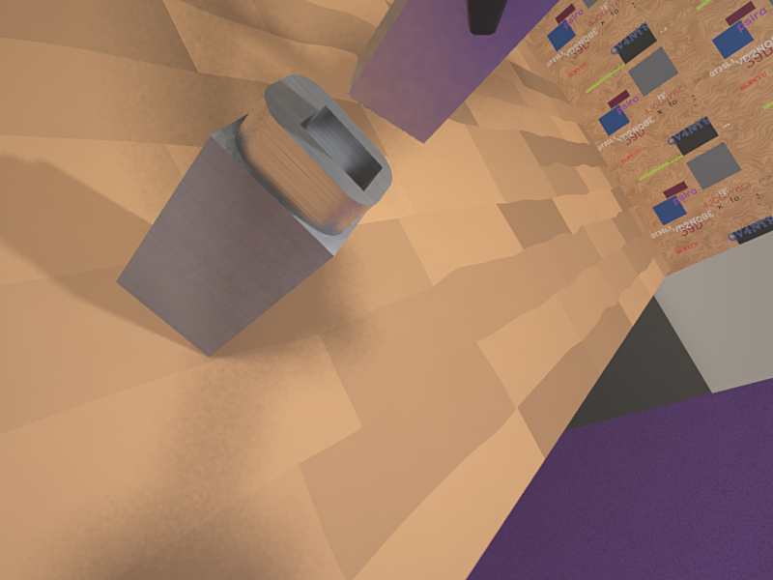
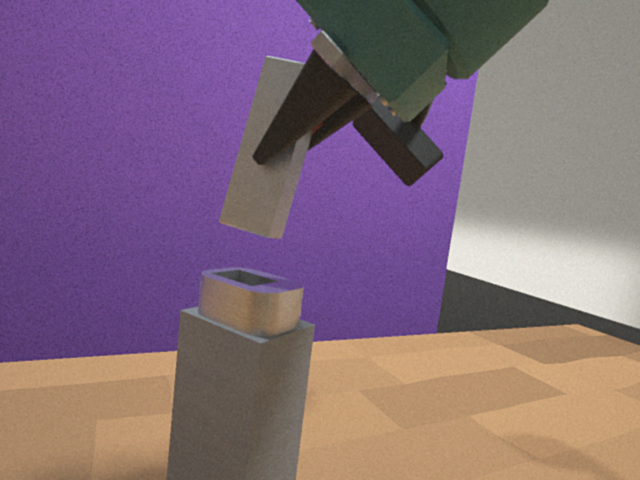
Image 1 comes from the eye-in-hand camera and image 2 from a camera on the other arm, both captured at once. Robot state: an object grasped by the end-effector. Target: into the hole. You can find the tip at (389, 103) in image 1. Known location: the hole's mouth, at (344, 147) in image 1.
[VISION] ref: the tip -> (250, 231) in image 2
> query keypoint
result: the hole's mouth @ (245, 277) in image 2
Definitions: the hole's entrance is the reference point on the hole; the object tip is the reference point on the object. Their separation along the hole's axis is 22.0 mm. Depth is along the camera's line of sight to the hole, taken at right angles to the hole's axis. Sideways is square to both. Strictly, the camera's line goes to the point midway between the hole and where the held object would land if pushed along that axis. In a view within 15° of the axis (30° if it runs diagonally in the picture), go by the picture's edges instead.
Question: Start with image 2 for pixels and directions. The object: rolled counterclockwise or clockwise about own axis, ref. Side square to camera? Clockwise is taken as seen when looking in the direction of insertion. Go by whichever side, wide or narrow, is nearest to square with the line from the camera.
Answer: clockwise
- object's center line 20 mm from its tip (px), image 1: (431, 48)
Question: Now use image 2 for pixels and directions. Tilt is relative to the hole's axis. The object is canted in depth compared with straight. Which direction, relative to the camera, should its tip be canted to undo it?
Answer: Away from the camera
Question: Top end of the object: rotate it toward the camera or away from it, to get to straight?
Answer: Toward
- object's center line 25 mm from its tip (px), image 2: (265, 180)
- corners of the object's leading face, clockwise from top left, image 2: (220, 223), (235, 225), (279, 238), (267, 237)
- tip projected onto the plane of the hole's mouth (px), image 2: (246, 276)
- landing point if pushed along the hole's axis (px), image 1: (344, 150)
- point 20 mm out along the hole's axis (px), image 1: (385, 105)
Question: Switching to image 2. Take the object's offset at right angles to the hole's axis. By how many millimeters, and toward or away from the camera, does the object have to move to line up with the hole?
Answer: 1.3 mm toward the camera.
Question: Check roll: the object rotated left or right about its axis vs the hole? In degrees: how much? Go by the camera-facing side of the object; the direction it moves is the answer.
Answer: 19.4 deg right
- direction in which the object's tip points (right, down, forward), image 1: [-0.54, 0.39, 0.75]
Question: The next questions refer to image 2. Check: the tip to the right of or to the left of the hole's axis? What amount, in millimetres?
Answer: 0.4 mm right
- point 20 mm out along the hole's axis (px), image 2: (249, 235)
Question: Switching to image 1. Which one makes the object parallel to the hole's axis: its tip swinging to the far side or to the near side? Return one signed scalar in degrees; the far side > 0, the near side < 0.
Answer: -8.8
